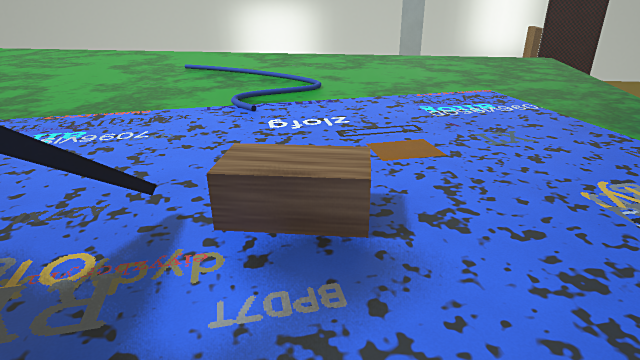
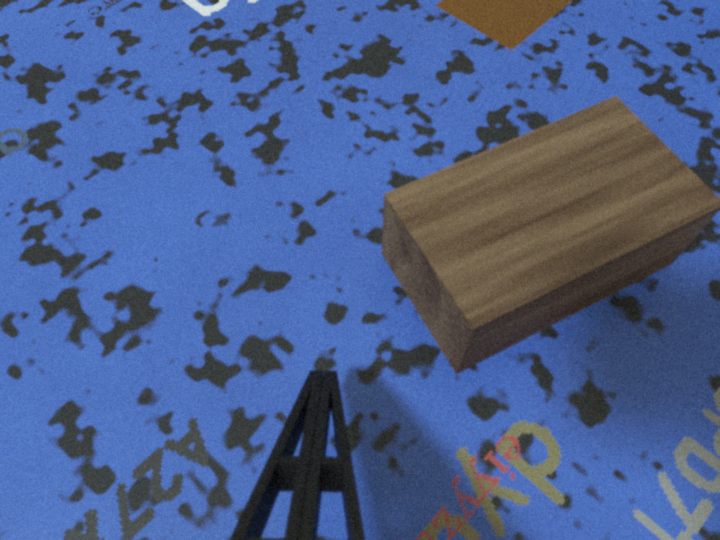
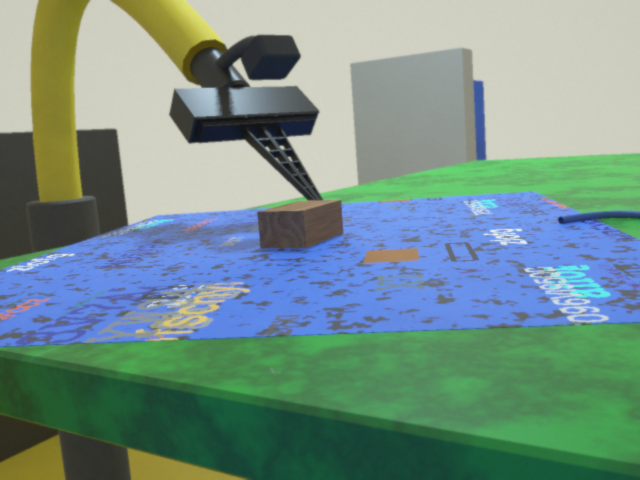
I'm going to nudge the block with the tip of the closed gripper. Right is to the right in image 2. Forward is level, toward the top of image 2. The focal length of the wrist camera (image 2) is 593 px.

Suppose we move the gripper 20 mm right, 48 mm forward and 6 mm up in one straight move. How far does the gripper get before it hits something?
About 37 mm

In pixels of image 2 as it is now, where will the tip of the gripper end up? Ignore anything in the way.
[409, 185]

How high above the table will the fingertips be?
21 mm

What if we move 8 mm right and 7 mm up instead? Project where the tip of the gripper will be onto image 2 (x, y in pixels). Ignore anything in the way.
[360, 368]

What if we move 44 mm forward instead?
[329, 213]

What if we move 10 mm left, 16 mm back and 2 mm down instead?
[272, 460]
